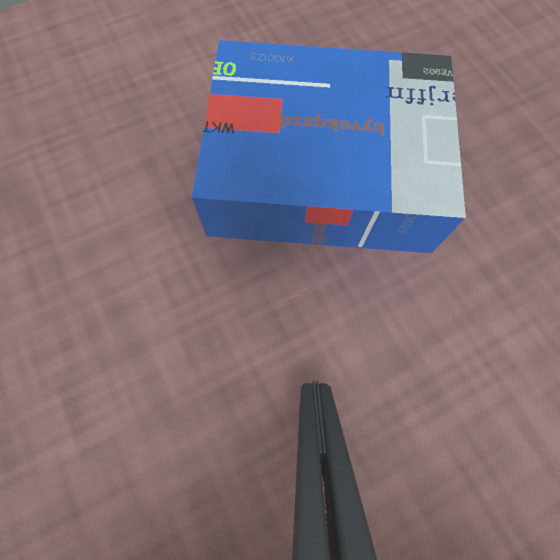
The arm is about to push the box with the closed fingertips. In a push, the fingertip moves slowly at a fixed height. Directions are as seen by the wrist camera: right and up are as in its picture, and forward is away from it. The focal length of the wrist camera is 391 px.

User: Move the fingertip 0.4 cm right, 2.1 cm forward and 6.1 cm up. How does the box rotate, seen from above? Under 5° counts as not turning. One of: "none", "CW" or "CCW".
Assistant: none

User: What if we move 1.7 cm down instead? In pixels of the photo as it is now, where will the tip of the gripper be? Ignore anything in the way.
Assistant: [314, 457]

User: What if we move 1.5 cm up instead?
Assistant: [314, 333]

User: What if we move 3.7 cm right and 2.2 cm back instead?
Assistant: [508, 424]
